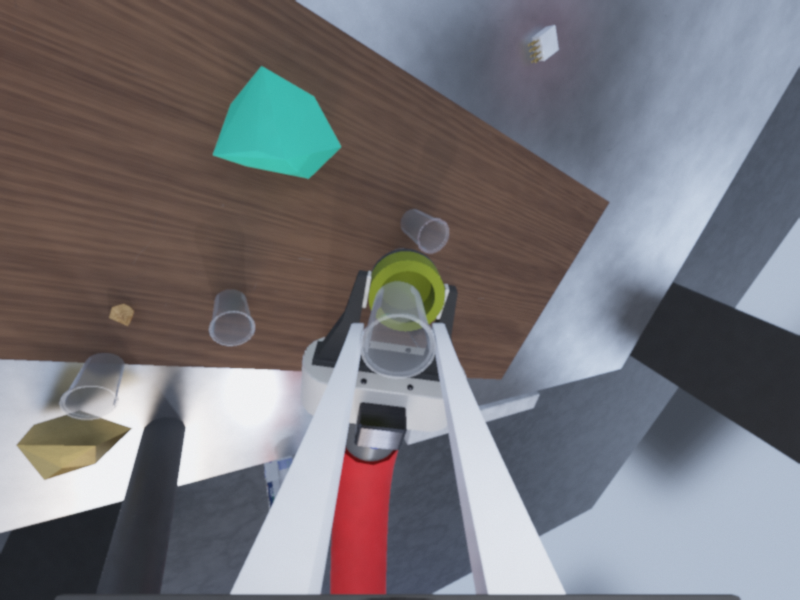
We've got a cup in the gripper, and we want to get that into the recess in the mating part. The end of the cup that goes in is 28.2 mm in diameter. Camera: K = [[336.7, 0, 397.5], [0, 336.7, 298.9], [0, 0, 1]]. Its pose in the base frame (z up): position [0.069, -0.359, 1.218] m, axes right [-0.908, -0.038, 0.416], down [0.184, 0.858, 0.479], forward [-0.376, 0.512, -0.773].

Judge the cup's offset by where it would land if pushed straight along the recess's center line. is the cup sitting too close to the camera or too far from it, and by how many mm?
too close to the camera, 2.7 mm
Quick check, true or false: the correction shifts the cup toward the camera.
False
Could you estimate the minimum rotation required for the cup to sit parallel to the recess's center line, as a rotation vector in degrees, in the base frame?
[1, -3, -1]
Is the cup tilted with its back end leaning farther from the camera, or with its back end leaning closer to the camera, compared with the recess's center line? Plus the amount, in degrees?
0 degrees
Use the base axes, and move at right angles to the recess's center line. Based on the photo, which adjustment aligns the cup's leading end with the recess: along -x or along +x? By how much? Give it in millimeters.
5.8 mm -x
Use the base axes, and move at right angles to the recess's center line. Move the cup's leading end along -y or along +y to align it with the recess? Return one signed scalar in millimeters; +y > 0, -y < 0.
1.7
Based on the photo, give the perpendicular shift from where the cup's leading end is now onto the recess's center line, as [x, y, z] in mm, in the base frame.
[-5.8, 1.7, 2.6]
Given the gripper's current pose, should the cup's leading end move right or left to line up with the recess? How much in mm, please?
5.9 mm right
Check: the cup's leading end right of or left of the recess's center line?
left
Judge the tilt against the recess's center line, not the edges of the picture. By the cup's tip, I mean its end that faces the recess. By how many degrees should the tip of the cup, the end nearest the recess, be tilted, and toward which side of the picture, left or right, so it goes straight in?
3° to the left
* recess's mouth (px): (407, 297)
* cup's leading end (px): (398, 303)
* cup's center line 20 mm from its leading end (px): (398, 319)
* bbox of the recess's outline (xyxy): [378, 271, 434, 322]
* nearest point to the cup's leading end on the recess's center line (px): (408, 306)
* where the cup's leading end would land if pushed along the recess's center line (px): (397, 295)
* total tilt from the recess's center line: 3 degrees
